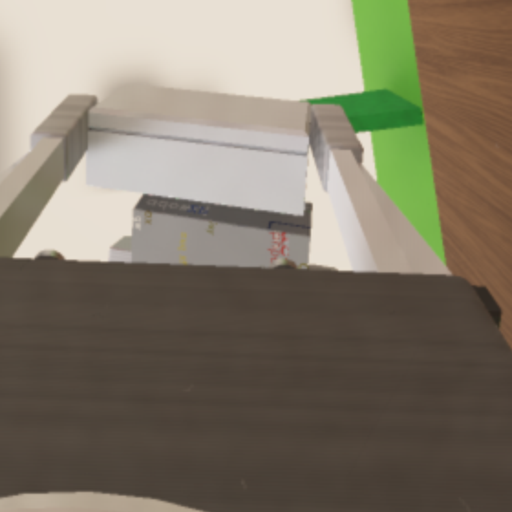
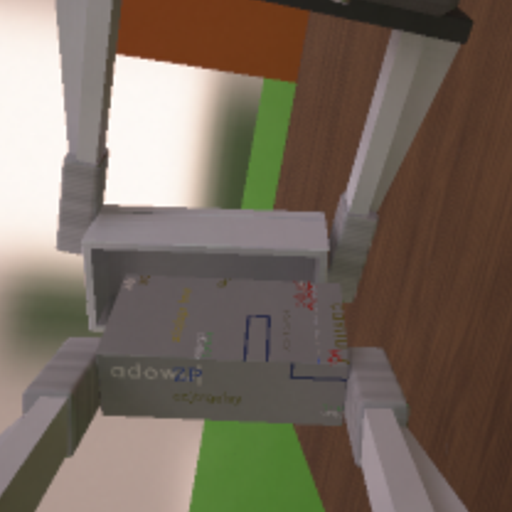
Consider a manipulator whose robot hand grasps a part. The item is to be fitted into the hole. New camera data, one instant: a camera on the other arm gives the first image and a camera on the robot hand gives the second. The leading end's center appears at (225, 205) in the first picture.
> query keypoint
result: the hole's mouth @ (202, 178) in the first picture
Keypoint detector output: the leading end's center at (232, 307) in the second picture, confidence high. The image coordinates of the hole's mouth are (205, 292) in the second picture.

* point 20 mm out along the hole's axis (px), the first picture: (199, 238)
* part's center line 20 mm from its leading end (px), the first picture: (222, 262)
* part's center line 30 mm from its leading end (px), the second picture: (222, 390)
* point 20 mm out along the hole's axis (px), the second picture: (197, 336)
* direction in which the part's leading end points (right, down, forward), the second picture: [0.02, -0.45, 0.89]
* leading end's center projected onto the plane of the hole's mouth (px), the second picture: (234, 291)
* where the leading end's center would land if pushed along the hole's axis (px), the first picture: (226, 182)
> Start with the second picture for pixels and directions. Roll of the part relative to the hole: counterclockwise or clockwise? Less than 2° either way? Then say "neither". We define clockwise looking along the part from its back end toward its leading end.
neither
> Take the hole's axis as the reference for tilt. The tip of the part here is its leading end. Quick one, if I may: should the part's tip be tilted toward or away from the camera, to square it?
Away
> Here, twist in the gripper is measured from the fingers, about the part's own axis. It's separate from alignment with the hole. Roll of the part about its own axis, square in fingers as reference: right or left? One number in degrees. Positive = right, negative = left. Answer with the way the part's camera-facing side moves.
0.0
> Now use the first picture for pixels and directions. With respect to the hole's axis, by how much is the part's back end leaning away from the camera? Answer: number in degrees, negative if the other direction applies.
3.5
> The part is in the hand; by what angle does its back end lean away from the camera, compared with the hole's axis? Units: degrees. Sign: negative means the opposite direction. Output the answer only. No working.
3.5
